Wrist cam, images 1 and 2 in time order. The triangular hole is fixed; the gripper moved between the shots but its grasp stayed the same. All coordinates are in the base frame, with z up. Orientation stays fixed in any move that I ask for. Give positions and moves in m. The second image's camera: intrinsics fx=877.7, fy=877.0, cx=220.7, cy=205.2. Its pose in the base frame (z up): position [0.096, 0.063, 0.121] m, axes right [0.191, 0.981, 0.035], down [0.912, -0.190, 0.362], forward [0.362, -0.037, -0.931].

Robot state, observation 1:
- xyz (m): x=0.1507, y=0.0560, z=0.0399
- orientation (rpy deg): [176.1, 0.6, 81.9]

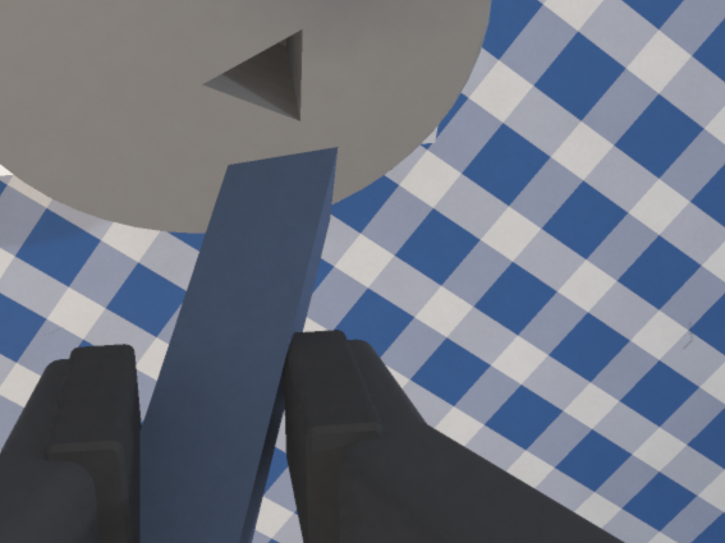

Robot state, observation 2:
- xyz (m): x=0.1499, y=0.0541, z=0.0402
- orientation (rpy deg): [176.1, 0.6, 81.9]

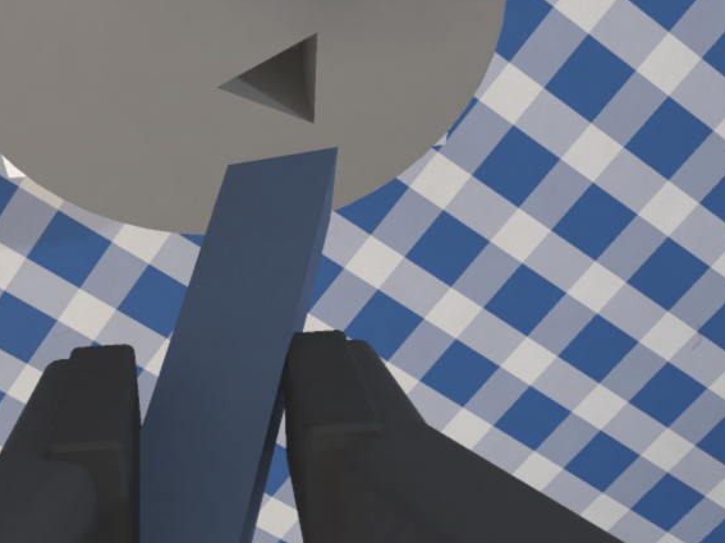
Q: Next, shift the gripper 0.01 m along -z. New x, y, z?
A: x=0.1499, y=0.0541, z=0.0302
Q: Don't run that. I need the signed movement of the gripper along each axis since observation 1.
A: x=-0.0008, y=-0.0019, z=0.0003
